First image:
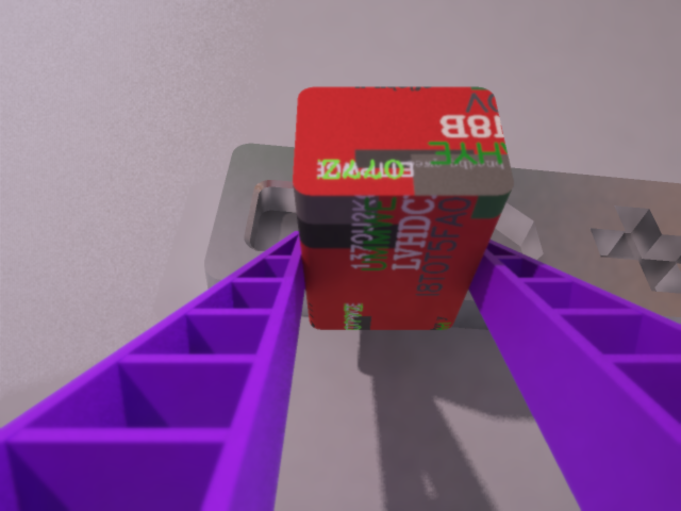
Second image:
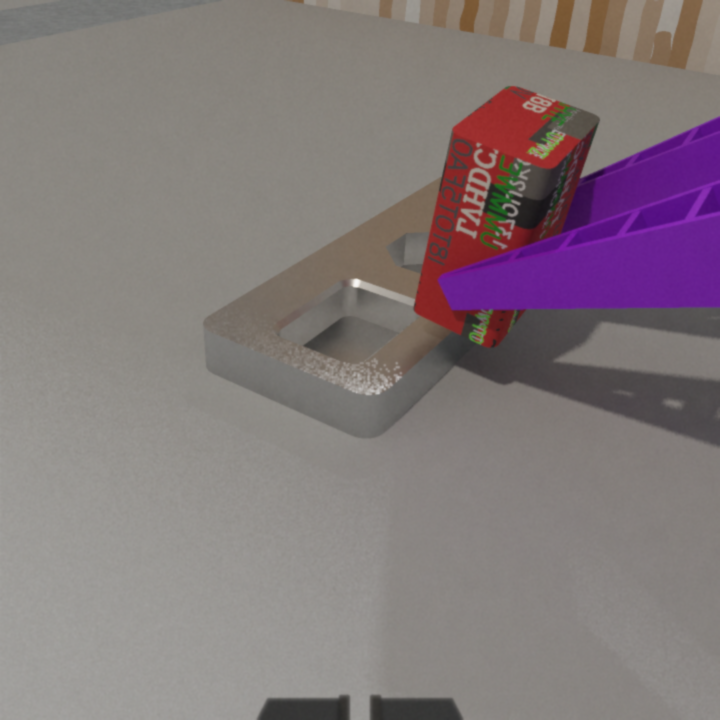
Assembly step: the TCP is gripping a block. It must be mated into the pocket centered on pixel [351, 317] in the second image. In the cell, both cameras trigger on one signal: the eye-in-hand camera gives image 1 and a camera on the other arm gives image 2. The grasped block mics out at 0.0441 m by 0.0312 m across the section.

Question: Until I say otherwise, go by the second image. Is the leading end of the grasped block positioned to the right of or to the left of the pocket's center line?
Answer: right
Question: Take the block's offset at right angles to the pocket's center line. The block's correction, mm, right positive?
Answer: -43.3 mm
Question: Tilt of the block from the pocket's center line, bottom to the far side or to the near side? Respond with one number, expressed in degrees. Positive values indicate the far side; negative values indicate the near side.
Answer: 8
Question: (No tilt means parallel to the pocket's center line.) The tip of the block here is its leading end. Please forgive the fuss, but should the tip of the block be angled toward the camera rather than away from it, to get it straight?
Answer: Yes
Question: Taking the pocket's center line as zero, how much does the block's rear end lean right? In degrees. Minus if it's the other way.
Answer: 5
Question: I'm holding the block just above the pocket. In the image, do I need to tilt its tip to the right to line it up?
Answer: Yes
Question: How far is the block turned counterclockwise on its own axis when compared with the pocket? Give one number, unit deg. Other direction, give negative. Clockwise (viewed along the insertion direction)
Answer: 2
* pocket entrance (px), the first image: [316, 217]
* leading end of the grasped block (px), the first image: [380, 284]
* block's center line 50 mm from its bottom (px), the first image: [393, 181]
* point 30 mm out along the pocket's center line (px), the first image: [321, 154]
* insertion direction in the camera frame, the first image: [-0.09, 0.64, 0.76]
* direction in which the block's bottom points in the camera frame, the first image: [0.00, 0.53, 0.85]
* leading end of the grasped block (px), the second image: [479, 298]
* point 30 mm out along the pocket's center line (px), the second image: [355, 239]
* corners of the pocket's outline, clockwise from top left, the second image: [272, 330], [348, 279], [426, 306], [355, 363]
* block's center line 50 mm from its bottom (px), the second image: [516, 168]
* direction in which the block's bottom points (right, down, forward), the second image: [-0.12, 0.73, 0.67]
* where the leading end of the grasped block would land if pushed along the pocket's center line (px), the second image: [475, 325]
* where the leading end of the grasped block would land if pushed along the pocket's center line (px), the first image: [375, 304]
